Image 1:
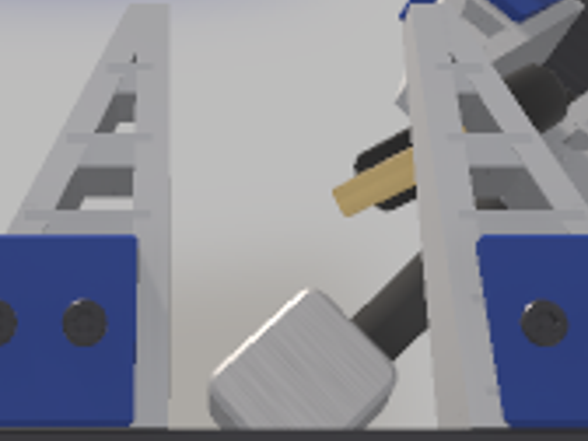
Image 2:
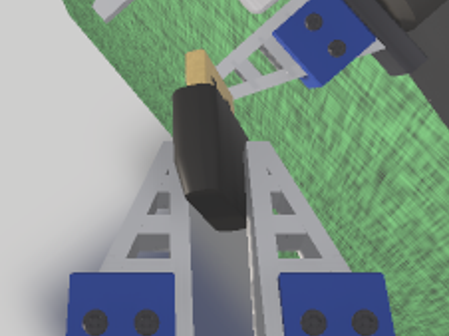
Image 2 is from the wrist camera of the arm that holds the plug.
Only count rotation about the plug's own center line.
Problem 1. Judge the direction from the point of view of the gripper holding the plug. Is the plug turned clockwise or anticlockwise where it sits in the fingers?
anticlockwise

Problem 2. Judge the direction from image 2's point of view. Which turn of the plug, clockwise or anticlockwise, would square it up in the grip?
clockwise

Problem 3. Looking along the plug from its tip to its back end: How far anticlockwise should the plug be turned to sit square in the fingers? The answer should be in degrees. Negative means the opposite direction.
23

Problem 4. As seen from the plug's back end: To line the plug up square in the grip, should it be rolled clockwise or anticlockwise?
clockwise
